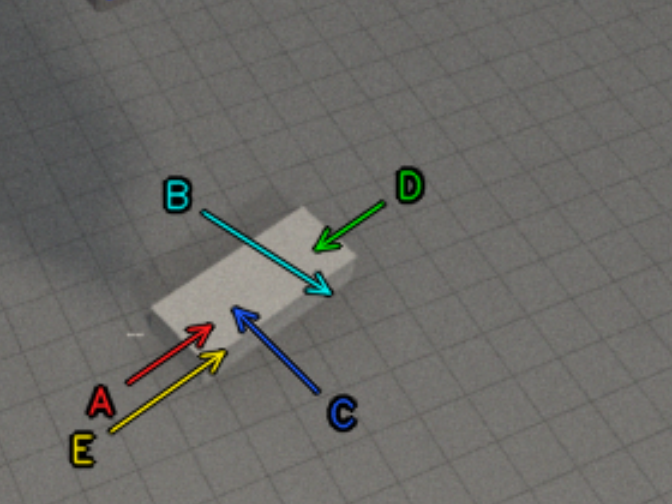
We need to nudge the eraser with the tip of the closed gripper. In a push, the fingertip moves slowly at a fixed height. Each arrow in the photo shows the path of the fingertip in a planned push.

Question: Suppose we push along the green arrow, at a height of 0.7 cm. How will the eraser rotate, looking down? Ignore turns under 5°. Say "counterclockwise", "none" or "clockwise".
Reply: none

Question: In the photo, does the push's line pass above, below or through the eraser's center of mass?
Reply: Through it

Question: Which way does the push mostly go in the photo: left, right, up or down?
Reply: left

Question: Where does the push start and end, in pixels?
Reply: From (382, 203) to (317, 248)
